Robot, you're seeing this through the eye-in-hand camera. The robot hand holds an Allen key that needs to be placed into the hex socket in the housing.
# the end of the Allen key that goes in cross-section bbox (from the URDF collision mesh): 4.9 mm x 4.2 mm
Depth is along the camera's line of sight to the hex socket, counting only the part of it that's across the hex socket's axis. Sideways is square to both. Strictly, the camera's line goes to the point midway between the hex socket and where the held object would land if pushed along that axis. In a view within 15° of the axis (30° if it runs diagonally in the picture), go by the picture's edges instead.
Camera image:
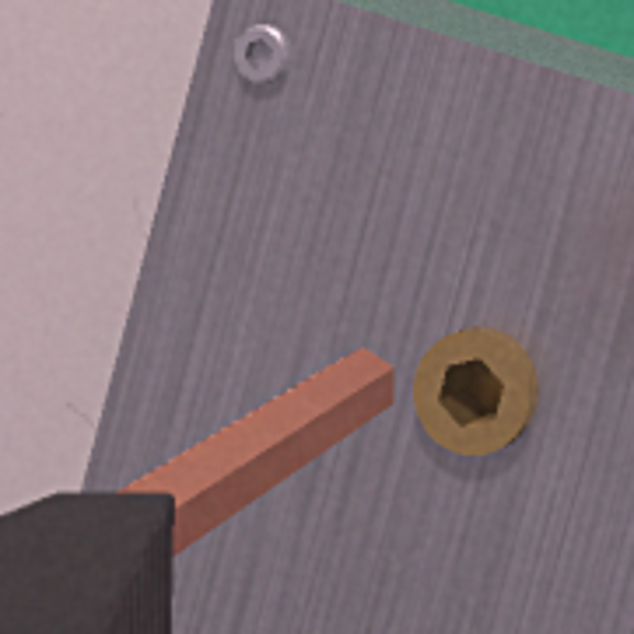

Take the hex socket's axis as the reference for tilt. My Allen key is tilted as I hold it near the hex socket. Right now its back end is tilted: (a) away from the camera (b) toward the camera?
b

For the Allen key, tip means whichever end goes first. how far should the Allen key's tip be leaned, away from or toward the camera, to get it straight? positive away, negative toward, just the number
-6°

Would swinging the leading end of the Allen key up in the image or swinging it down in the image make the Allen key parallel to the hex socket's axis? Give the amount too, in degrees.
down, 4 degrees

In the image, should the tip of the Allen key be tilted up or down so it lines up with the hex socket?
down

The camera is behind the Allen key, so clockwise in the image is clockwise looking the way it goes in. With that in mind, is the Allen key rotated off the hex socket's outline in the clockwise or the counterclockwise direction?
It's rotated off in the counterclockwise direction.

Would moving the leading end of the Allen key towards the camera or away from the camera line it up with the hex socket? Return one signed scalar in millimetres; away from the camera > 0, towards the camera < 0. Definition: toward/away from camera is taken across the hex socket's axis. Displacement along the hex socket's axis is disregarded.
2.4

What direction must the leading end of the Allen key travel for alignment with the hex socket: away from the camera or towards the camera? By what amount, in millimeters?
away, 2.4 mm

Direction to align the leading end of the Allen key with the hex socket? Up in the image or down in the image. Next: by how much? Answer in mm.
down, 3.7 mm

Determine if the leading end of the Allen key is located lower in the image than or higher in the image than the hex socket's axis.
higher
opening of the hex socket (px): (471, 393)
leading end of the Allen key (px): (364, 383)
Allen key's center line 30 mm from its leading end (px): (198, 489)
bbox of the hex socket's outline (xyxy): [438, 359, 503, 427]
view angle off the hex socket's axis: 24 degrees
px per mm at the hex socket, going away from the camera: 12.6

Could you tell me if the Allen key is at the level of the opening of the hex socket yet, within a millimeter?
no
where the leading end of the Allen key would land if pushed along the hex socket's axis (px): (479, 334)
